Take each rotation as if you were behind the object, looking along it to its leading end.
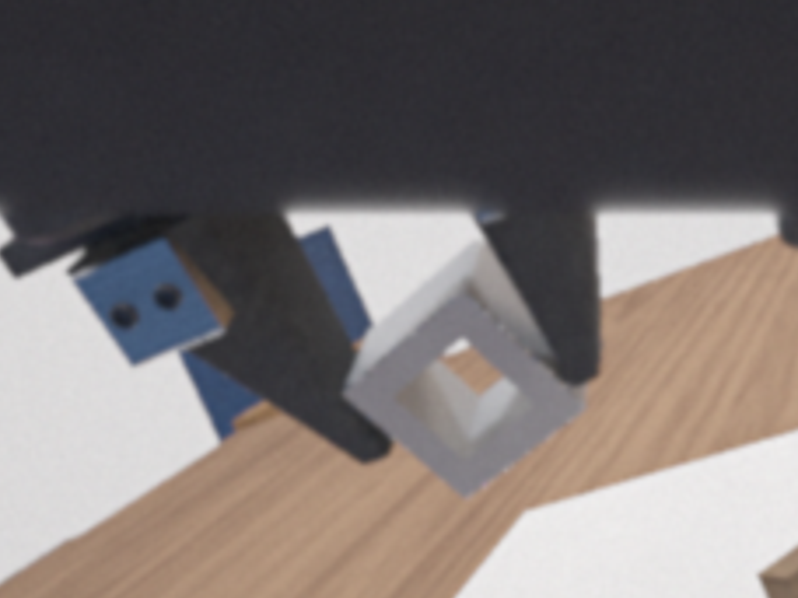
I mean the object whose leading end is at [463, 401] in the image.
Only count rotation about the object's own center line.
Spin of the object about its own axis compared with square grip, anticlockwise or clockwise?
clockwise
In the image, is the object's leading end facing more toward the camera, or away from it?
toward
